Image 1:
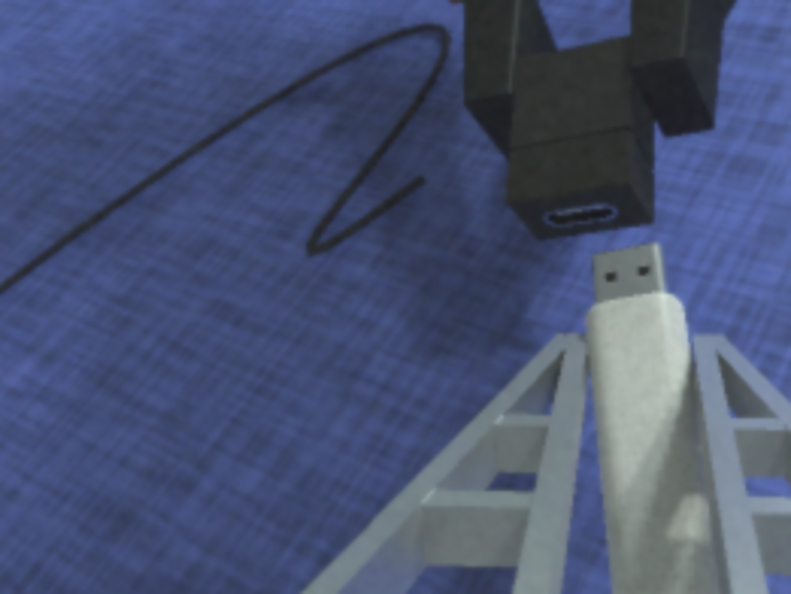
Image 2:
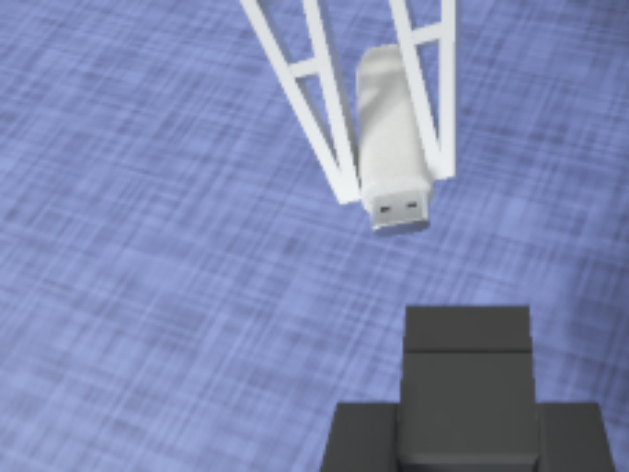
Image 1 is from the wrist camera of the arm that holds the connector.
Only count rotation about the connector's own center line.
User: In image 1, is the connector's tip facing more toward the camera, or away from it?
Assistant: away
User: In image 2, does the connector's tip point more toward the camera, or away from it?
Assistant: toward
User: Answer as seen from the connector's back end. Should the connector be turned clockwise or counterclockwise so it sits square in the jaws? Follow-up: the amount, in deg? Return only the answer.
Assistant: 10.7° clockwise
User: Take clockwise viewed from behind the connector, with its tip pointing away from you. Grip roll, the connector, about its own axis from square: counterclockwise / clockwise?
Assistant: counterclockwise
